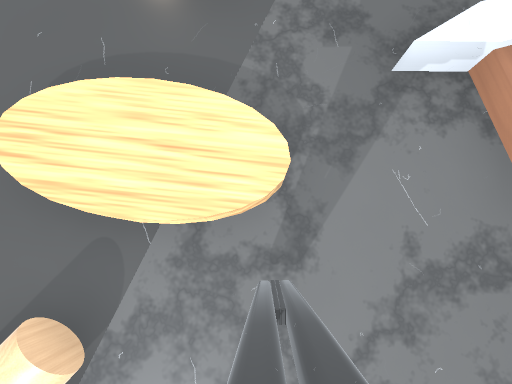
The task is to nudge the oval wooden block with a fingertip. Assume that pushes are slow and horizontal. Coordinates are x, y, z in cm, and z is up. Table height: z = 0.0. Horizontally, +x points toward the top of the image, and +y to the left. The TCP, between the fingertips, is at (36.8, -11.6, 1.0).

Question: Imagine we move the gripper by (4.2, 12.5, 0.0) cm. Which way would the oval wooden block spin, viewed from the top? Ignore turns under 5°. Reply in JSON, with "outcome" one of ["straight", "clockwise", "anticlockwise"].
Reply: {"outcome": "straight"}
